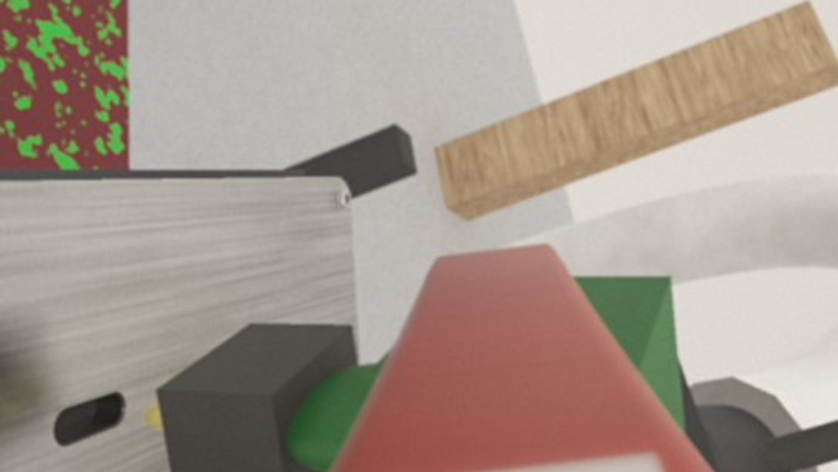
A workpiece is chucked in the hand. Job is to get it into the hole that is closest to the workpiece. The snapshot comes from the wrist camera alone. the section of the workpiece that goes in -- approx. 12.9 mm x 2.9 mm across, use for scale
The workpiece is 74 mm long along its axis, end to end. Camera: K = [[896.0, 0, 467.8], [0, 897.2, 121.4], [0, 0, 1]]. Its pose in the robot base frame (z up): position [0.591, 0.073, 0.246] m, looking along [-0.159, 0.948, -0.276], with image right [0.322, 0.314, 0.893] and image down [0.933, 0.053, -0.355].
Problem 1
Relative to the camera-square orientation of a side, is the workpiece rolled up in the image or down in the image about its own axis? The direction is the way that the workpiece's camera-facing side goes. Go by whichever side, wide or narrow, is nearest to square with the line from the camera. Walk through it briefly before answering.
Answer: Across its tip, its midline runs from [164, 395] to [167, 409]
Square to the camera, that would run from [167, 394] to [164, 410]
So it's rolled about 29° down in the image
So: down
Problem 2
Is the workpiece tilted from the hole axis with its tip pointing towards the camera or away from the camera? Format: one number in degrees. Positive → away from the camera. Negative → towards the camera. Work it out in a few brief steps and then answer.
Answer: Tip at [165, 402]
30 mm back along its center line: [343, 412]
If it were straight, that would be at [345, 404]
The difference has a component of 2.3 px towards the camera
At about 3.18 px/mm, that's 2.3 / 3.18 = 0.7 mm
Its rear end leans asin(0.7 / 30) = 1° that way, so its tip points away from the camera
So: 1
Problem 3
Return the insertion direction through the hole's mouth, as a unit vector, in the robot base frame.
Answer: [-0.27, 0.00, -0.96]
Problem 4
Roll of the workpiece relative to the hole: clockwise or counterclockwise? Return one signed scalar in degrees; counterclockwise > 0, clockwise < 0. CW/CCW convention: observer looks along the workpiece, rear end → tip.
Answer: 13
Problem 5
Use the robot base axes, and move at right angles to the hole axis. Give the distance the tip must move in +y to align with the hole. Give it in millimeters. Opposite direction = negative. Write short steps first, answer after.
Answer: Move down in the image ≈ 2.4 mm, along [0.93, -0.25, -0.26]
Move away from the camera ≈ -1.2 mm, along [0.24, 0.97, -0.07]
y: 2.4 × -0.25 + -1.2 × 0.97 = -1.8 mm
So: -1.8
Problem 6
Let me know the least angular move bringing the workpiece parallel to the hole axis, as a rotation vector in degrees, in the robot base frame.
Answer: [-2, -2, 0]
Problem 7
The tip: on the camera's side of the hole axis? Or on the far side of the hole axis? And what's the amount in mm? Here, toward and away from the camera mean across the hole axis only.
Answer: far side, 1.2 mm
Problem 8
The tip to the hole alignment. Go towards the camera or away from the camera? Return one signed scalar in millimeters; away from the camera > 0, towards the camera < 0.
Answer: -1.2
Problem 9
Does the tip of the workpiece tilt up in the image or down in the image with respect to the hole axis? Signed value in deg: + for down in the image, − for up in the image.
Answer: -2
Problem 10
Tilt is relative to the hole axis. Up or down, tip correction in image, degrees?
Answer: Down 2°
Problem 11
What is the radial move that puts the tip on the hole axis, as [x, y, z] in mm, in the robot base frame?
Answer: [1.9, -1.8, -0.5]
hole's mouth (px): [91, 417]
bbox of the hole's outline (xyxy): [55, 394, 124, 443]
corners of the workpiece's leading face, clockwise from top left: [142, 411], [185, 380], [187, 394], [145, 426]
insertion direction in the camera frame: [-0.95, 0.09, 0.31]
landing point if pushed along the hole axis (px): [99, 401]
